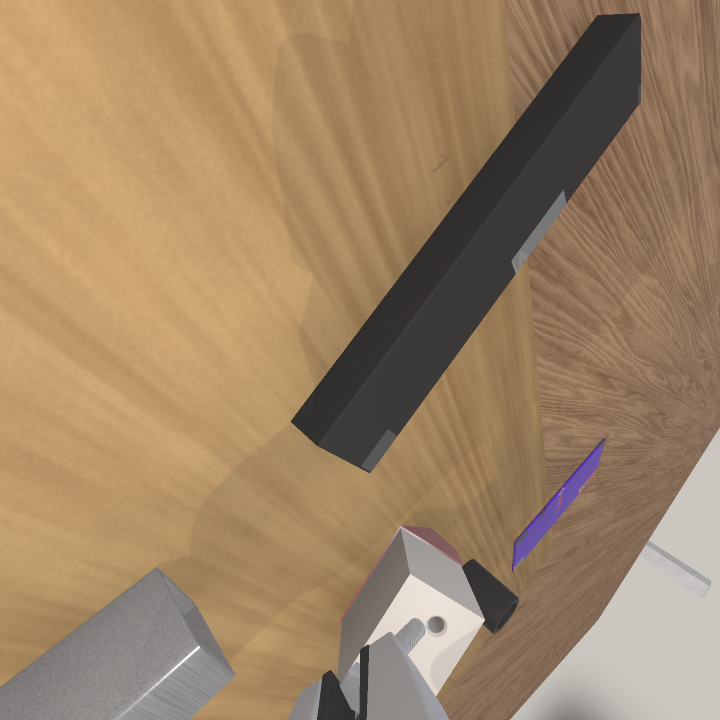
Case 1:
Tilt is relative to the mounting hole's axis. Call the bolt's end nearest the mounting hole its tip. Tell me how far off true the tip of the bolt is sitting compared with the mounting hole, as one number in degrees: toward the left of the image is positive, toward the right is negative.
-30°
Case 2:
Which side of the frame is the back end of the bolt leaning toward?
Left
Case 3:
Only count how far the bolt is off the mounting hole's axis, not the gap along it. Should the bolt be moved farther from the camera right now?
Yes
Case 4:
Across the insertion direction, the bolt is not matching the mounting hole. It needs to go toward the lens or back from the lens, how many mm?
Back from the lens, 20.2 mm.
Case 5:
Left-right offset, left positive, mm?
4.5 mm
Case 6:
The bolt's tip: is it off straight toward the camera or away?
Away, by 12°.
